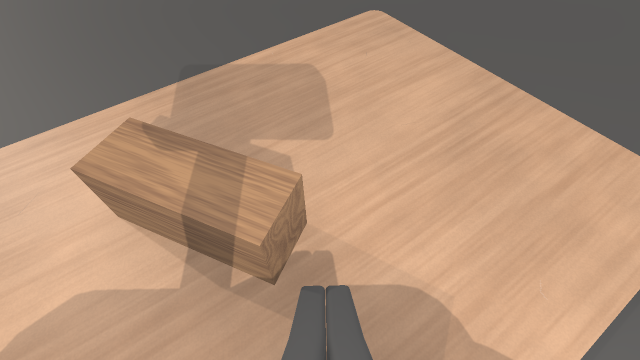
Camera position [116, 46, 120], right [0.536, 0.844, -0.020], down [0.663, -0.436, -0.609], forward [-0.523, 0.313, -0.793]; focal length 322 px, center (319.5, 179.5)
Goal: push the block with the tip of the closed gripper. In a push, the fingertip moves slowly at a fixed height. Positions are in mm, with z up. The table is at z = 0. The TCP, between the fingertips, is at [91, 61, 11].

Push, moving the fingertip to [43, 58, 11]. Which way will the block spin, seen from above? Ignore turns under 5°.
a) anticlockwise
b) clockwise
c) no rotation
a
